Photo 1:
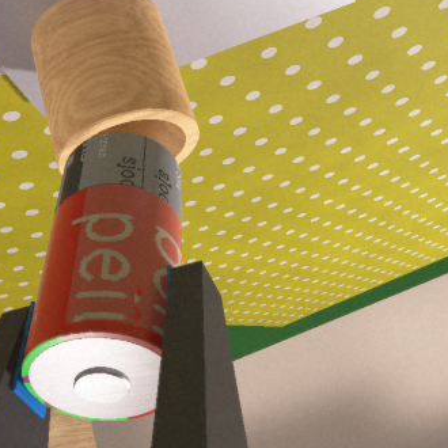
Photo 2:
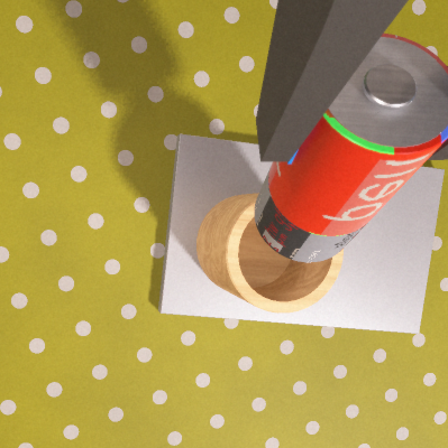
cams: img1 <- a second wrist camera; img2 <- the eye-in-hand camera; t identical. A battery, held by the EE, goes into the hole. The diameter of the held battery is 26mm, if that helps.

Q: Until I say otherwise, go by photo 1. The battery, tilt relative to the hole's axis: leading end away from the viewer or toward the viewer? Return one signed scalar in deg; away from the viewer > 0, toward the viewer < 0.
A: +25
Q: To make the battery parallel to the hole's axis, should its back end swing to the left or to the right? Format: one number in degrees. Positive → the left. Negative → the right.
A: -13
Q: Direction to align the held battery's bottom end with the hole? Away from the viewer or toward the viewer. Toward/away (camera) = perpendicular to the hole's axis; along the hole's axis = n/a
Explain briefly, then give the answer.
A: Photo 1: leading end at (122, 178), hole at (129, 152)
Photo 2: leading end at (303, 216), hole at (286, 252)
Let g be the gap along the axis, d the offset away from photo 1's camera, and s the offset to the right in photo 1
s ≈ -3.1 mm
In photo 1 it looks 5.1 mm out along the axis: 0.88 g + 0.48 d + 0.01 s = 5.1
In photo 2 it looks -10.1 mm across the axis (down is positive): 1.0 d + 0.08 s = -10.1
Solving: g = 11.2 mm, d = -9.9 mm
Answer: away
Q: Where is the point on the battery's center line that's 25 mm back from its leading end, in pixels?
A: (114, 263)
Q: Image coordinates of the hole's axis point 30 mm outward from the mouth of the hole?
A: (161, 267)
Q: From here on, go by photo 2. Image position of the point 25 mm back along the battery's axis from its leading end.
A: (336, 166)
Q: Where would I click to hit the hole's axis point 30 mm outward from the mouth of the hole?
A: (337, 263)
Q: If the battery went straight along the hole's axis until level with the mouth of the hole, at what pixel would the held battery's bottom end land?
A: (286, 216)
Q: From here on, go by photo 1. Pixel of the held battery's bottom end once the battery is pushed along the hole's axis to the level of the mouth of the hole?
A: (111, 136)
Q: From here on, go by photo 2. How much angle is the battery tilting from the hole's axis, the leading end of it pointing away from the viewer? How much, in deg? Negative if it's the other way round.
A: +10
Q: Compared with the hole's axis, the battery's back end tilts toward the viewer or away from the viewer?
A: toward
